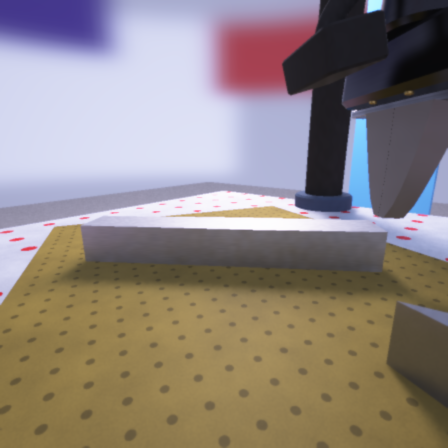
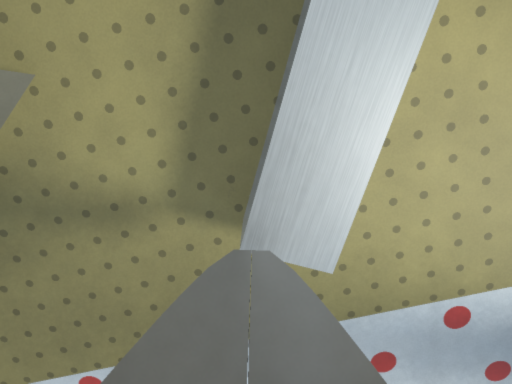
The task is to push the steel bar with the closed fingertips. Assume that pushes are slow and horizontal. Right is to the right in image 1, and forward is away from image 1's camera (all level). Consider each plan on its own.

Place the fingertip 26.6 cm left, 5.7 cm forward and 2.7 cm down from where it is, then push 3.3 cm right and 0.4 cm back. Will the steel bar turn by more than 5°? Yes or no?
No

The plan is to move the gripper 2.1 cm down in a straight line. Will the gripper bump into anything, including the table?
Yes

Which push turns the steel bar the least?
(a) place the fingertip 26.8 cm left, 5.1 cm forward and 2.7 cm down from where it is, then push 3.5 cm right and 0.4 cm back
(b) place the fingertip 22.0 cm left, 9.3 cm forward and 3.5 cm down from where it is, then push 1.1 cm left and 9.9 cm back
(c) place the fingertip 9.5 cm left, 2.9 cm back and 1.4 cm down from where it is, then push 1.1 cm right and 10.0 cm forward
(a)

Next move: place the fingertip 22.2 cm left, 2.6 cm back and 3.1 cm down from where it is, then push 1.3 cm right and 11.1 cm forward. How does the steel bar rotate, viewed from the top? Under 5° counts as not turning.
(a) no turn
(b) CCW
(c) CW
c

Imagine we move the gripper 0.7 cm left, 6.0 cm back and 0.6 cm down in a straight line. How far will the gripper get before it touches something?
All the way

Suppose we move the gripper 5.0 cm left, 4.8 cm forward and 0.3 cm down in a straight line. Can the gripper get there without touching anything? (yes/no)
yes

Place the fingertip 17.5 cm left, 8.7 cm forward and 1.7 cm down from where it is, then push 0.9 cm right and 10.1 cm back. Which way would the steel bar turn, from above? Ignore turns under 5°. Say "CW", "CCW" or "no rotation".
CCW

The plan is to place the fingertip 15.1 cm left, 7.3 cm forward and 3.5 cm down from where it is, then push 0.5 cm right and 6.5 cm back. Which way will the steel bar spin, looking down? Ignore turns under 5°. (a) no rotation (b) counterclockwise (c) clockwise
b

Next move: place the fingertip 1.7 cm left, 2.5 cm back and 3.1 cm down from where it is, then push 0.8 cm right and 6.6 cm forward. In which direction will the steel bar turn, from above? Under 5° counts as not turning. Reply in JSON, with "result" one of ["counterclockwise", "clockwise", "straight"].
{"result": "counterclockwise"}

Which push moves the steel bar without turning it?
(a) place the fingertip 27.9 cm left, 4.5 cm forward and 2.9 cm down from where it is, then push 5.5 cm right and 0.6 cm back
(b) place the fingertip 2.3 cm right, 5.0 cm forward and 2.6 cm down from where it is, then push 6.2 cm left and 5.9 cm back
(a)
